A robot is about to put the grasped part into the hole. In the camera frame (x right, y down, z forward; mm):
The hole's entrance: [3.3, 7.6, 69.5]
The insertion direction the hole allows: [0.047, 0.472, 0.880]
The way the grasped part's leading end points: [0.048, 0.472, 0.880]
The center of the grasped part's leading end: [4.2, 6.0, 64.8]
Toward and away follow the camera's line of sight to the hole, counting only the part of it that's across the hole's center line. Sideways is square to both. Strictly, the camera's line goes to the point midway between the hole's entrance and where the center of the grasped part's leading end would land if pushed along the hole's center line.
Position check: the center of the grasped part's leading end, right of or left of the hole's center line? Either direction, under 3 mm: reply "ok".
ok
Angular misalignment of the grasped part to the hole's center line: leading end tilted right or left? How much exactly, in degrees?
0 degrees
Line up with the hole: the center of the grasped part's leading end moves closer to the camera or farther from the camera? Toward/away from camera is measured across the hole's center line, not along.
farther
